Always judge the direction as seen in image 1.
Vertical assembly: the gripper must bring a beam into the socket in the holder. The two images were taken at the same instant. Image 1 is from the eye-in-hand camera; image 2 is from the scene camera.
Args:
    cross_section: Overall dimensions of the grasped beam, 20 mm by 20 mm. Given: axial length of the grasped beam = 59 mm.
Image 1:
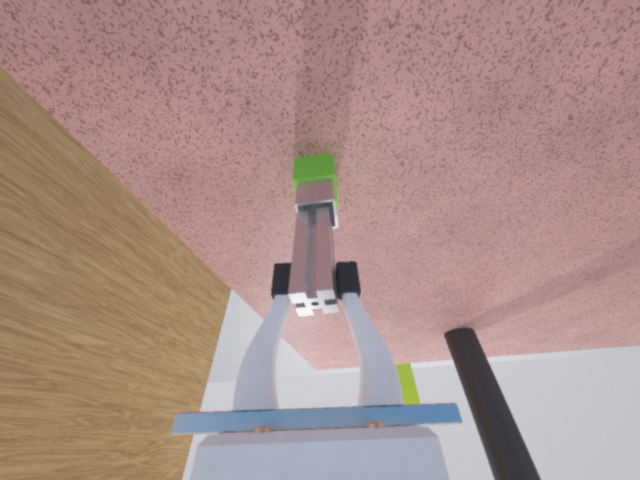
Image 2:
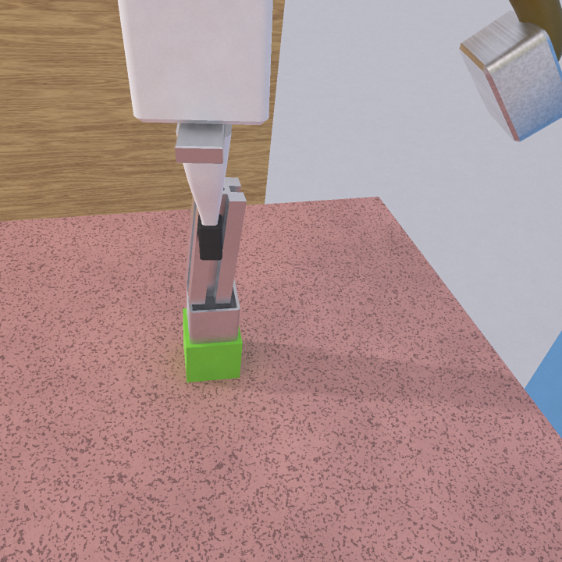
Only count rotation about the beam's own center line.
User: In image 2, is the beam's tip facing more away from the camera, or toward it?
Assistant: Away
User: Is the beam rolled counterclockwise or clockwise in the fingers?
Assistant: Counterclockwise
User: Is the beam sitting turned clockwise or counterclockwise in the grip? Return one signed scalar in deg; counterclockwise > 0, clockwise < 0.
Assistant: +11
